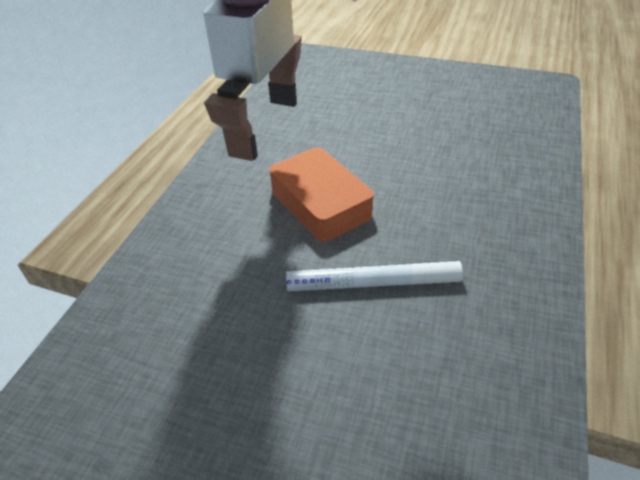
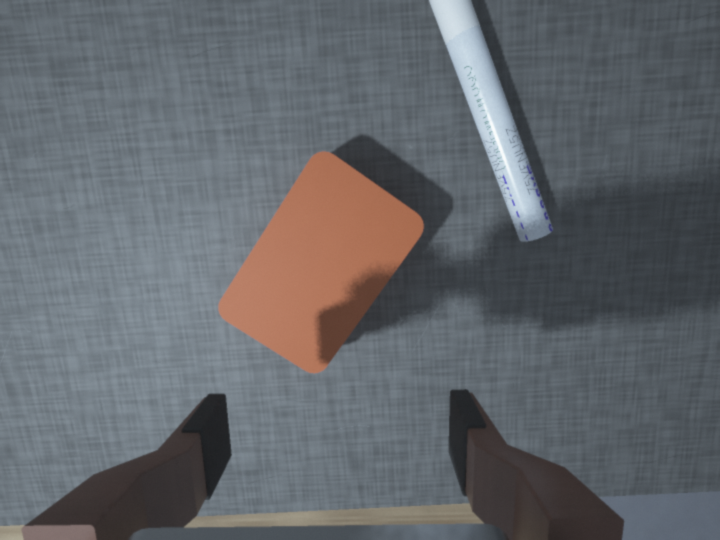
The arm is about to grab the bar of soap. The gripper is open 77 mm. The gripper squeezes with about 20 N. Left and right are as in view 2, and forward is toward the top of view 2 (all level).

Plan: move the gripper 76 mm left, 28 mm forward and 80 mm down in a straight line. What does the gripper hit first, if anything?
The bar of soap
